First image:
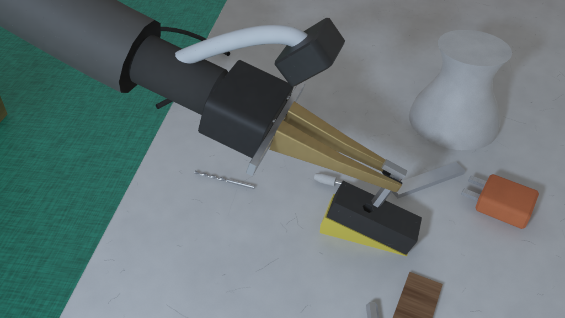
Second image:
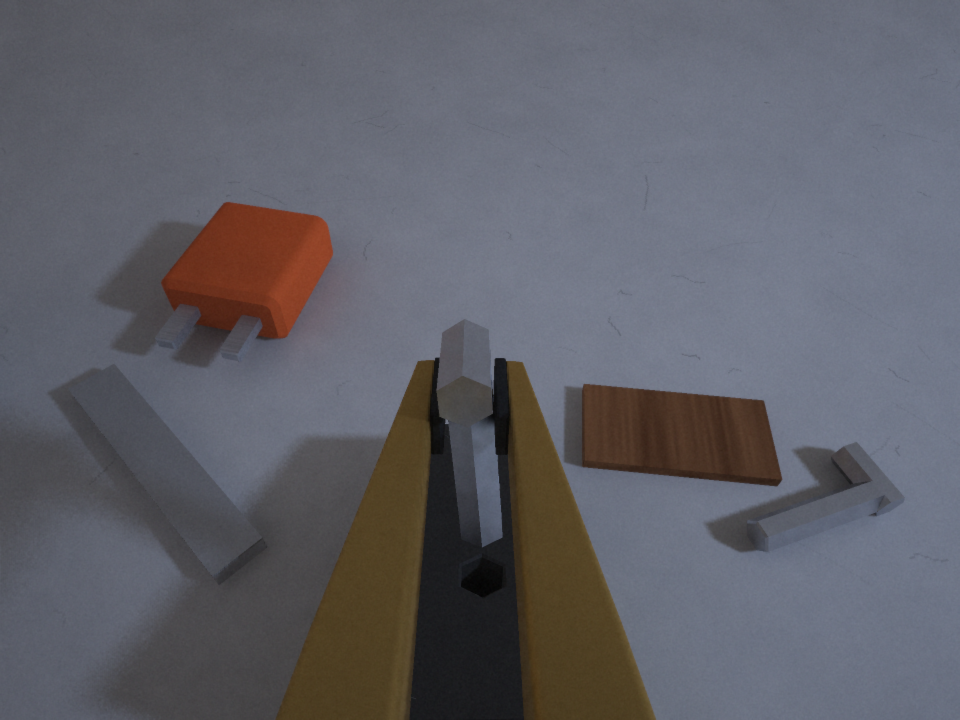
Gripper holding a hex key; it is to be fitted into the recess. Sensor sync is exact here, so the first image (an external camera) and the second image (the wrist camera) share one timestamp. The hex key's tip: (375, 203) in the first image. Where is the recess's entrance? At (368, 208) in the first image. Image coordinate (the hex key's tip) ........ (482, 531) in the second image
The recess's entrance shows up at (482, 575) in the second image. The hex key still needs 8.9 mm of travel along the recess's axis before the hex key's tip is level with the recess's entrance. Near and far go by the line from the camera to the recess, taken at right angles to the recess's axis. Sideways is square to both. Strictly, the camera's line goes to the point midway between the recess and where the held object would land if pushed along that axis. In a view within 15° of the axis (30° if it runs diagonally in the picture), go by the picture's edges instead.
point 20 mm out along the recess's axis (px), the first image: (377, 194)
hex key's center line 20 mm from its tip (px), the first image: (387, 188)
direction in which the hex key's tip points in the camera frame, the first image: [-0.36, 0.68, 0.64]
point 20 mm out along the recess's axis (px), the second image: (484, 506)
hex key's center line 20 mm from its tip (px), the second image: (475, 453)
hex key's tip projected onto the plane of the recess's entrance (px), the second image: (481, 561)
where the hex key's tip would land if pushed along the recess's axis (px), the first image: (371, 209)
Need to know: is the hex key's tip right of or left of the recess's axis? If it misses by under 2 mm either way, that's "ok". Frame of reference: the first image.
right
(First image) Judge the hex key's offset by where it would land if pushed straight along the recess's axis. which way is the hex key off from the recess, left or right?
right
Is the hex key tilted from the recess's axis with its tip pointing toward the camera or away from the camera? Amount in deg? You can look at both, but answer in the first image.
toward, 5°
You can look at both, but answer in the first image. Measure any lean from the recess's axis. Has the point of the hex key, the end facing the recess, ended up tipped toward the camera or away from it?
Toward the camera
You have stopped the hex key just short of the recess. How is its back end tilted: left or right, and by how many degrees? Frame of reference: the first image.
Right, 3°
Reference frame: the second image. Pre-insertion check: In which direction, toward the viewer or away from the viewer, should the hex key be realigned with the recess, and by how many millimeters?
Toward the viewer, 4 mm
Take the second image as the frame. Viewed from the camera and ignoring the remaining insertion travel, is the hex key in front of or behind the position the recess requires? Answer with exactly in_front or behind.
behind
